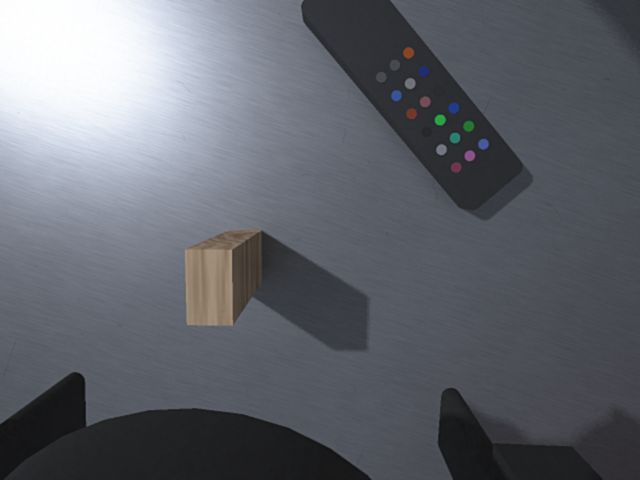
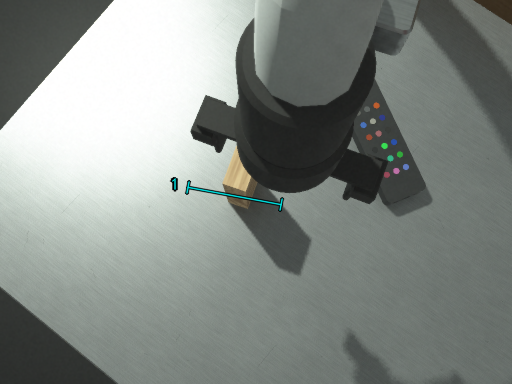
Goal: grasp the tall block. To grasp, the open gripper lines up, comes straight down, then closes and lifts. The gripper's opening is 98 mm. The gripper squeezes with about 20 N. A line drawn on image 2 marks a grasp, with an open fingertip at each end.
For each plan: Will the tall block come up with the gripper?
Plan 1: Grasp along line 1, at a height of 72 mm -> Yes
